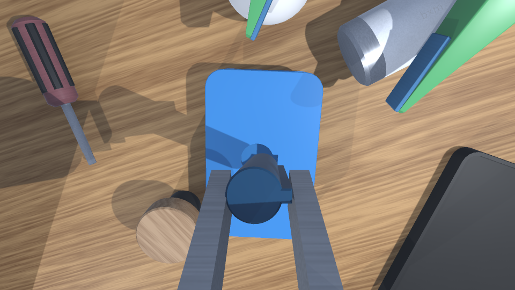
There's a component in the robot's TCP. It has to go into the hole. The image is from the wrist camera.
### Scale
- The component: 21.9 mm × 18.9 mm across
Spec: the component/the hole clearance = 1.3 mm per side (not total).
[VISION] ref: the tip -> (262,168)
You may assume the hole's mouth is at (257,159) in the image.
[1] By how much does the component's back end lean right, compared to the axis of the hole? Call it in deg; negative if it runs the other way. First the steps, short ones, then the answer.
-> Tip at (262,168)
50 mm back along its center line: (258,181)
If it were straight, that would be at (261,208)
The difference has a component of 4.4 px left
At about 2.32 px/mm, that's 4.4 / 2.32 = 1.9 mm
Its back end leans asin(1.9 / 50) = 2° that way, so its tip points right
Answer: -2

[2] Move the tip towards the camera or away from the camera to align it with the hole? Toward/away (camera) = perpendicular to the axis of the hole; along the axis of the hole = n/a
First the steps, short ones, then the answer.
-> Tip at (262,168), hole at (257,159)
Gap along the axis ≈ 21.3 mm
Pushed straight in, it lands at (262,157)
Its miss has a component of 1.7 px towards the camera
Scale that way ≈ 1.43 px/mm
Offset = 1.7 / 1.43 = 1.2 mm
Answer: Away

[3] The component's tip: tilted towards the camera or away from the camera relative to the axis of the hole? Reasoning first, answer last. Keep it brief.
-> If it were straight, the component would be seen about 20° from end-on
It's seen about 6° from end-on
Its back end leans 20 - 6 = 14° towards the camera, so its tip points away from the camera
Answer: Away

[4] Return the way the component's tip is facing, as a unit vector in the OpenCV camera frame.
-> [0.05, -0.03, 1.00]

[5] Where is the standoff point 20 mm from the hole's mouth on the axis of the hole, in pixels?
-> (256,169)

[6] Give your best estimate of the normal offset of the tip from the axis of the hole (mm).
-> 3.9 mm
